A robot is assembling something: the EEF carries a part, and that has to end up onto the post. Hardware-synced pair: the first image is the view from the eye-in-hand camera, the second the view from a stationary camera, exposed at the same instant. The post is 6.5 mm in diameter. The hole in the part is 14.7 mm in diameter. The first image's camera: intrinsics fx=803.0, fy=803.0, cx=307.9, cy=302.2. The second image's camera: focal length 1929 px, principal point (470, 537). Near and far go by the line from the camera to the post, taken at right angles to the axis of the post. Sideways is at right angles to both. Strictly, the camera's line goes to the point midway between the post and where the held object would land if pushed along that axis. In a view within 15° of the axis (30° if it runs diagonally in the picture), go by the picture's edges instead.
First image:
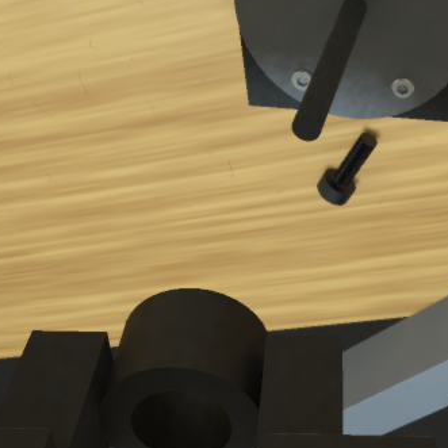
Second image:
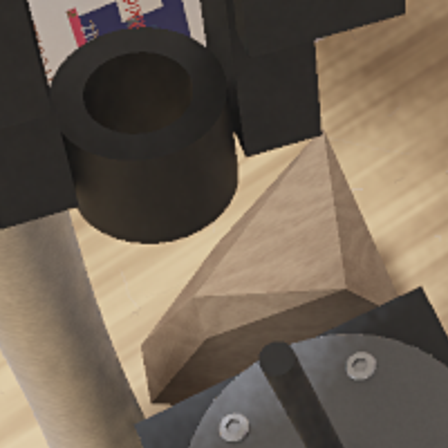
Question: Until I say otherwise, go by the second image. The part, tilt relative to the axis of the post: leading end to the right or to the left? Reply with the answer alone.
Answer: left

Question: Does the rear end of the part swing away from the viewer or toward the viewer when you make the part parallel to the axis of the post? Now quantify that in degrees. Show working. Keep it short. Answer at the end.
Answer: If it were straight, the part would be seen about 34° from end-on
It's seen about 41° from end-on
Its rear end leans 41 - 34 = 7° away from the viewer, so its leading end points toward the viewer
Answer: toward, 7 degrees
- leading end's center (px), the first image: (197, 344)
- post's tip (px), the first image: (306, 128)
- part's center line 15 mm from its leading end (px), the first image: (184, 413)
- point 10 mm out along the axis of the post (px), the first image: (295, 156)
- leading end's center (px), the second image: (154, 179)
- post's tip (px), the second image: (276, 358)
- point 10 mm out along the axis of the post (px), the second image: (263, 334)
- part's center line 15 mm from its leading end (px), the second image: (140, 105)
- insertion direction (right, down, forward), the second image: [0.13, 0.32, 0.94]
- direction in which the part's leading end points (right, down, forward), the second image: [-0.01, 0.50, 0.86]
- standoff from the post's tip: 63.5 mm
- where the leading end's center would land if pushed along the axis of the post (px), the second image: (257, 361)
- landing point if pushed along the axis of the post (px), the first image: (291, 122)

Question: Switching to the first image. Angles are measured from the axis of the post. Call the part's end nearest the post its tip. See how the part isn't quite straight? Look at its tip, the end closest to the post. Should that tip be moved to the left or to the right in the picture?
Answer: Right
